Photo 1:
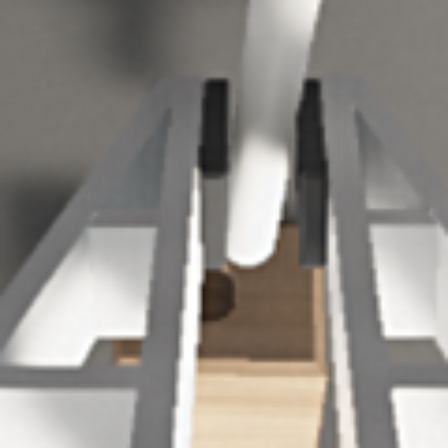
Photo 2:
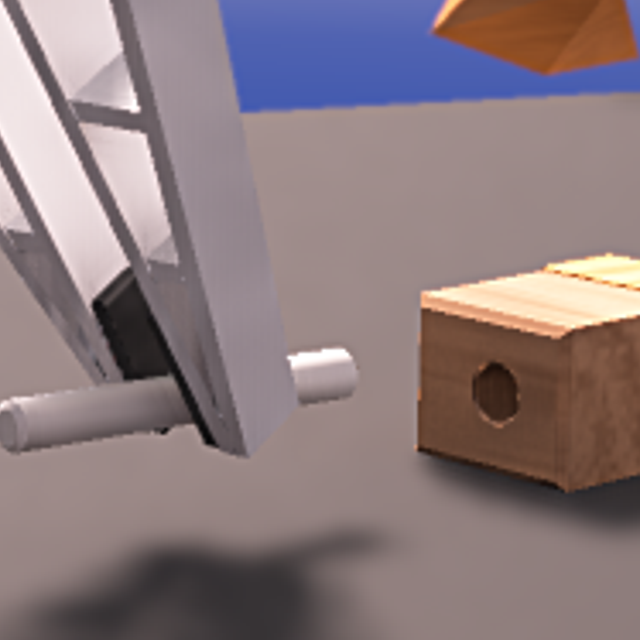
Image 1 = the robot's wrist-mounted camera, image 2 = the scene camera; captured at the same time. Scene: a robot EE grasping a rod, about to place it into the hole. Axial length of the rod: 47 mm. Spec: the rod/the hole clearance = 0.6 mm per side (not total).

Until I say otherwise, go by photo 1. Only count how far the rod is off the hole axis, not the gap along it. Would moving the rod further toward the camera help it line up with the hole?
No
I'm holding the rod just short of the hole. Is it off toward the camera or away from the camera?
It's off toward the camera.
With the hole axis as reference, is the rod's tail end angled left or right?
right
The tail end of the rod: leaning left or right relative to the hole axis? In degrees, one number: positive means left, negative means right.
-3
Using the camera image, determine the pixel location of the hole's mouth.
(206, 291)
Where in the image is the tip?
(245, 241)
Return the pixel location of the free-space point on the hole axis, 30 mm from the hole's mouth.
(210, 151)
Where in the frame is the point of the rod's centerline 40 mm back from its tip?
(281, 13)
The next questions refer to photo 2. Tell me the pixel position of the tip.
(345, 373)
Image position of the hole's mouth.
(495, 393)
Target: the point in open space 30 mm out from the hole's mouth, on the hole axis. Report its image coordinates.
(308, 434)
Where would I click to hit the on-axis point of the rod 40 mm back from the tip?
(59, 419)
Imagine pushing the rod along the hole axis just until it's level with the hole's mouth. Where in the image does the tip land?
(472, 347)
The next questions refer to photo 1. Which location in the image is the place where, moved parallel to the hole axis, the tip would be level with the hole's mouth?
(239, 331)
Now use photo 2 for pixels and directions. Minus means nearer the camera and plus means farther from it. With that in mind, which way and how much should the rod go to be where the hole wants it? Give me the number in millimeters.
-2.0 mm
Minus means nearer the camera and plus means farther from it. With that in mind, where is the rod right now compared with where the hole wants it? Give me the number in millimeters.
+2.0 mm
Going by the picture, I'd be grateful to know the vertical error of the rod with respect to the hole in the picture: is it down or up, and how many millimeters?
Up, 5.7 mm
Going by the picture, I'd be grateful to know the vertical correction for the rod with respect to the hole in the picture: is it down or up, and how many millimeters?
Down, 5.7 mm
